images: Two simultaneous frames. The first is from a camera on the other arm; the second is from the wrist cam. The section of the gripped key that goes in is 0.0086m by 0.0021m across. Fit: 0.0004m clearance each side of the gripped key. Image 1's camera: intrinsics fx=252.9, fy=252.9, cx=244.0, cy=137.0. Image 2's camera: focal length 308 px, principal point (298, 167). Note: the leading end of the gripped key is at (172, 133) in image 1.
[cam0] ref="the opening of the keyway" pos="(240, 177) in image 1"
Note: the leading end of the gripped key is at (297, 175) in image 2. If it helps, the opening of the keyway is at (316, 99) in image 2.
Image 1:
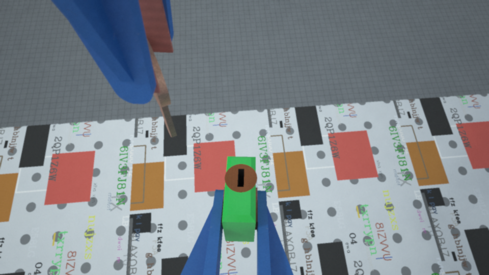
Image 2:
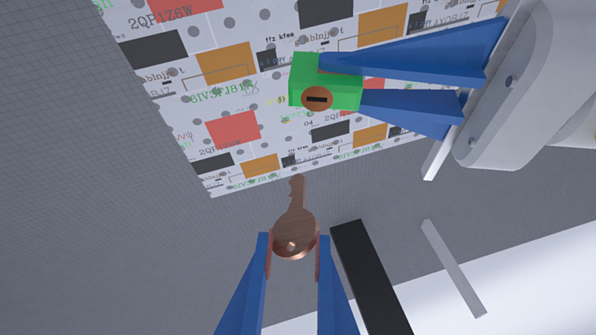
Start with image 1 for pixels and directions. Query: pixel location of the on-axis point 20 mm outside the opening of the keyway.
(240, 151)

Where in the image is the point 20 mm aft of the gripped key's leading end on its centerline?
(160, 96)

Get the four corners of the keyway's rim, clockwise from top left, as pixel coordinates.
(238, 168), (244, 168), (243, 187), (237, 186)

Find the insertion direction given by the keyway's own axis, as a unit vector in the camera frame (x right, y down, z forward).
[0.00, 0.64, 0.77]

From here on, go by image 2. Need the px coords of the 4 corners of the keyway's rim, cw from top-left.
(306, 96), (327, 97), (327, 102), (306, 101)

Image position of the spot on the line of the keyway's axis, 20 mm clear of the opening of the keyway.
(314, 131)

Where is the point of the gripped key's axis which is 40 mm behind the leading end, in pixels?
(292, 255)

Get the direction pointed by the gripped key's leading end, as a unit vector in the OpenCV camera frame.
[0.05, -0.77, 0.64]

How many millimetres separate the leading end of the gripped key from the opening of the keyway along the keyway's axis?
22 mm

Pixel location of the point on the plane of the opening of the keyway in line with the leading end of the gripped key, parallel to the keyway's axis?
(301, 140)

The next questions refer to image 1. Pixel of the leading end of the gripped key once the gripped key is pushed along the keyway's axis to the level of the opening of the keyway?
(182, 164)

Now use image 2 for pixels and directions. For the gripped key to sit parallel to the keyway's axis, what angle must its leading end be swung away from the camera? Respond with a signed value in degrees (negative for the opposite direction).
-2

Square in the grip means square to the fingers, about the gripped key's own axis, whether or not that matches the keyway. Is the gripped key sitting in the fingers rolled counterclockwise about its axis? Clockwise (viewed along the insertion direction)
Yes

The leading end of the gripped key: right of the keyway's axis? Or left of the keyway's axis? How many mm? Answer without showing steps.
Left, 5 mm

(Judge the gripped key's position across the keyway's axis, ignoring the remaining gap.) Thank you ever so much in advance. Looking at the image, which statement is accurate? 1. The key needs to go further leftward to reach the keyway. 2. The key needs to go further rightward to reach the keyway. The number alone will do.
2

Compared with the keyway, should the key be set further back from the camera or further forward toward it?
Further forward

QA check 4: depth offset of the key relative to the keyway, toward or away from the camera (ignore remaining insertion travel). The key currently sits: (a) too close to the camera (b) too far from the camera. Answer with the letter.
b

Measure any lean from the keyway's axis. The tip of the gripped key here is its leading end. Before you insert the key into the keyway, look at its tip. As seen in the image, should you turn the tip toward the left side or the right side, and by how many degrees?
The right side, 3 degrees

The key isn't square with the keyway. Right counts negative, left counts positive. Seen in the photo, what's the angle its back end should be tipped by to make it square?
3°

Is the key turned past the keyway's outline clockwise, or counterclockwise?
counterclockwise

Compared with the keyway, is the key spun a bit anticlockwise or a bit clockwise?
anticlockwise

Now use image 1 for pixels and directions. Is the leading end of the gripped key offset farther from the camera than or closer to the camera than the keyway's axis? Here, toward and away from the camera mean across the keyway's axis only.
Farther

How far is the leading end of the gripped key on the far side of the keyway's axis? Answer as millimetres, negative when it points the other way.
13
